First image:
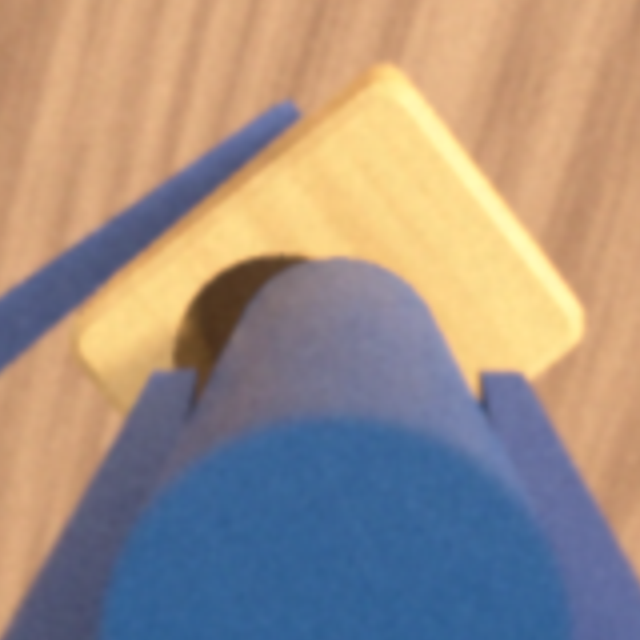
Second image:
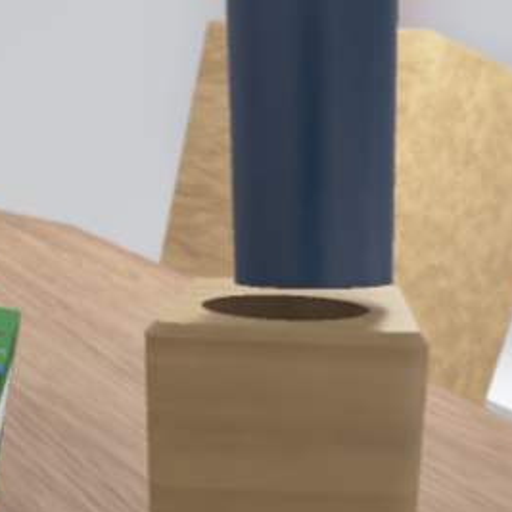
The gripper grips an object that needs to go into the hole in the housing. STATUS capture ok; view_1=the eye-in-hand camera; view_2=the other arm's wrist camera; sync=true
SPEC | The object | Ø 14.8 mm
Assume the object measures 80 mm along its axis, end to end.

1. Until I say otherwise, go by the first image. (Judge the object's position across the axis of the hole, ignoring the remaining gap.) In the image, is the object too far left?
No
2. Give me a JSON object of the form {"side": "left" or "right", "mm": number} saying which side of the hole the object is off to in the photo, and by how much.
{"side": "right", "mm": 4.1}
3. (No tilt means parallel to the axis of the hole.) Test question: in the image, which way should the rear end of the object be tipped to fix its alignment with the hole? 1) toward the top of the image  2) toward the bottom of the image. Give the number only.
2
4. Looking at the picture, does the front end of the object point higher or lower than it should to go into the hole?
lower
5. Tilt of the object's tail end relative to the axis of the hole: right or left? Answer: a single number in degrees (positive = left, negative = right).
-1
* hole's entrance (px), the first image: [280, 360]
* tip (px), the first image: [338, 362]
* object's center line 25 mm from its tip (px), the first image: [338, 411]
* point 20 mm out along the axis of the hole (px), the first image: [268, 416]
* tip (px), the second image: [314, 282]
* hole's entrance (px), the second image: [285, 306]
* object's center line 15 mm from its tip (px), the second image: [312, 108]
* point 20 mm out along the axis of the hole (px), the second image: [291, 63]
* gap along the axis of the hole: 1.8 mm
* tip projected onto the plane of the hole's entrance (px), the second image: [313, 302]
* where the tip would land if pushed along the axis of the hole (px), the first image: [339, 358]
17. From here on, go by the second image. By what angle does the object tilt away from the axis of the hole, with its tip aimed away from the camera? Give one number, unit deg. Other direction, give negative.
-3
